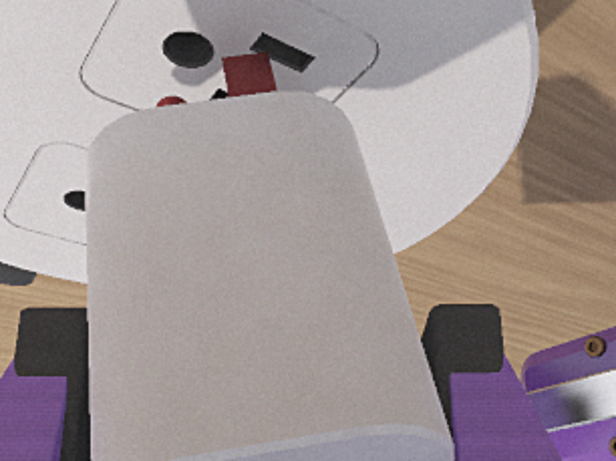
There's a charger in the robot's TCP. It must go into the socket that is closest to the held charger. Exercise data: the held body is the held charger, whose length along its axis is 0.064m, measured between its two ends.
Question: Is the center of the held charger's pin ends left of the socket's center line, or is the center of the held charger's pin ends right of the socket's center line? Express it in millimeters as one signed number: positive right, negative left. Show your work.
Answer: Tip at [213, 102], socket at [227, 66]
Gap along the axis ≈ 3.0 mm
Pushed straight in, it lands at [214, 85]
Its miss has a component of 12.5 px left
Scale that way ≈ 7.18 px/mm
Offset = 12.5 / 7.18 = 1.7 mm
Answer: -1.7
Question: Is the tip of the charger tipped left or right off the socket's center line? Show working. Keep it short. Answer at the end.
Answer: Tip at [213, 102]
50 mm back along its center line: [263, 398]
If it were straight, that would be at [204, 445]
The difference has a component of 55.1 px right
At about 8.87 px/mm, that's 55.1 / 8.87 = 6.2 mm
Its back end leans asin(6.2 / 50) = 7° that way, so its tip points left
Answer: left
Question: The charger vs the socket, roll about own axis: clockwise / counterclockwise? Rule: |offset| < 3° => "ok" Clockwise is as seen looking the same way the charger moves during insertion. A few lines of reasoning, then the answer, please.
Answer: Across its tip, its midline runs from [156, 110] to [270, 94]
Matched to the socket, that would run from [159, 80] to [264, 122]
So it's rolled about 34° counterclockwise
Answer: counterclockwise
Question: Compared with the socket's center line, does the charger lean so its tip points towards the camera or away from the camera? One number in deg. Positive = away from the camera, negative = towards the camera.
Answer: +15
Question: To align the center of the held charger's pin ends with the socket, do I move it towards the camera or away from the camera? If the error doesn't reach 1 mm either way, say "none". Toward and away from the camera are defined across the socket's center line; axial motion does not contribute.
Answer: towards
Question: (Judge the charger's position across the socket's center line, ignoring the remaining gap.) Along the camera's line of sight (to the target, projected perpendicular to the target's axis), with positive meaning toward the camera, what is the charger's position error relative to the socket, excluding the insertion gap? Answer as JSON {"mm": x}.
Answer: {"mm": -3.9}
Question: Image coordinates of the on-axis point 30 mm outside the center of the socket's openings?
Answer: [223, 260]
